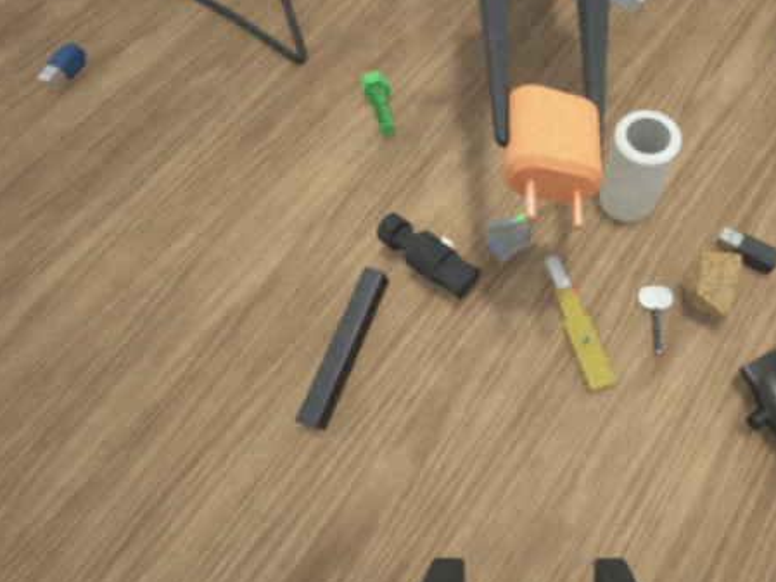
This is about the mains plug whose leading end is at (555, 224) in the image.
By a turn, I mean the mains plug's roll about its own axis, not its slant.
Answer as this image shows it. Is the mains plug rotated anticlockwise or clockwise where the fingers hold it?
Anticlockwise
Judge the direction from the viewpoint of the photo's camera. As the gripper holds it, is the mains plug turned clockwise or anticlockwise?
Anticlockwise
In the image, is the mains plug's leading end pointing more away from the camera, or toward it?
Toward
